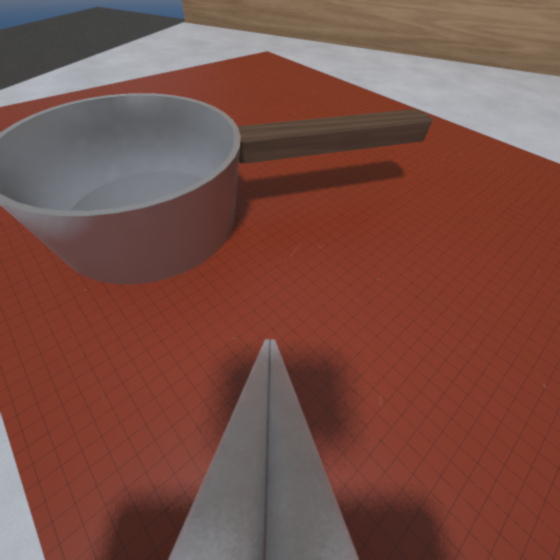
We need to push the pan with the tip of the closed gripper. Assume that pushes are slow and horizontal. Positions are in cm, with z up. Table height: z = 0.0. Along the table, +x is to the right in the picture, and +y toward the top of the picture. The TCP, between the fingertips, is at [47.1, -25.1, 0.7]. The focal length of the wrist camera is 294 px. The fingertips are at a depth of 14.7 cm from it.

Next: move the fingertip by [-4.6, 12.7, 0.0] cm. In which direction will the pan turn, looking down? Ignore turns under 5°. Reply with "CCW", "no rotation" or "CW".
CCW

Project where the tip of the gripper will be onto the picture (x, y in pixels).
[212, 191]
